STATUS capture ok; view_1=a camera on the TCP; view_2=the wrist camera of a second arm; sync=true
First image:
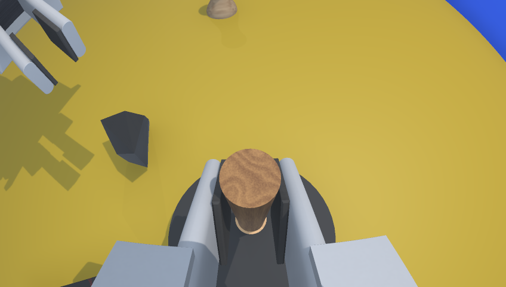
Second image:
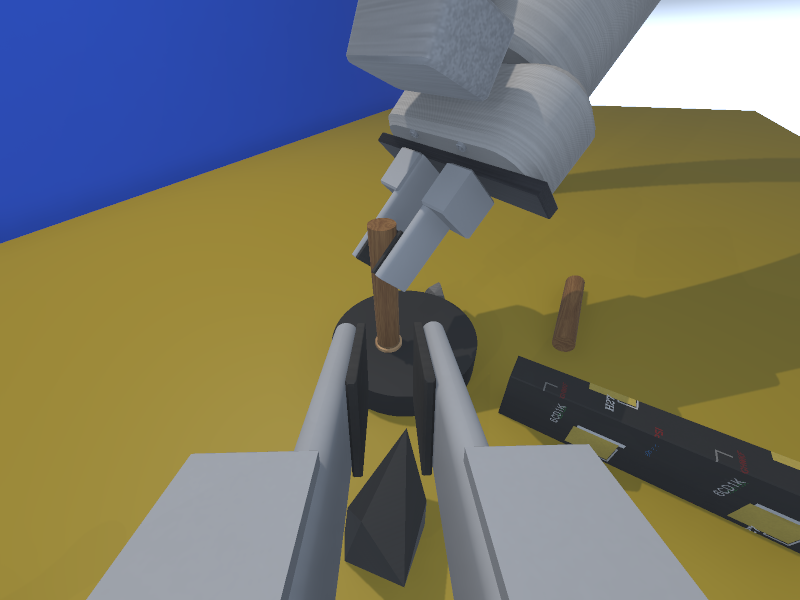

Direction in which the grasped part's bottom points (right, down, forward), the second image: [0.03, 0.77, 0.64]
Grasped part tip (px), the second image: [388, 338]
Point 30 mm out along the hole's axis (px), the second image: [386, 305]
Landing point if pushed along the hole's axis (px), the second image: [388, 340]
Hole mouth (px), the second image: [388, 340]
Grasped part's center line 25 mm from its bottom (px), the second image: [386, 310]
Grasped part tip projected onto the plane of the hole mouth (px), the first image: [251, 218]
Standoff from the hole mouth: 1.1 mm
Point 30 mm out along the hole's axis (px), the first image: [250, 210]
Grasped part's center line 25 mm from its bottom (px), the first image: [251, 212]
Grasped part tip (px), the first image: [251, 218]

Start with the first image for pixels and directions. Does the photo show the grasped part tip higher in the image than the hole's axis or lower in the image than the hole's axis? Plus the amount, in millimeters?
0.1 mm lower
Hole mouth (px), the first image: [250, 218]

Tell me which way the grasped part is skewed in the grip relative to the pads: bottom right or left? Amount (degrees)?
0°

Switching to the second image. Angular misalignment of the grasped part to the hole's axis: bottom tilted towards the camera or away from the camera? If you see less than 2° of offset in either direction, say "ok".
ok
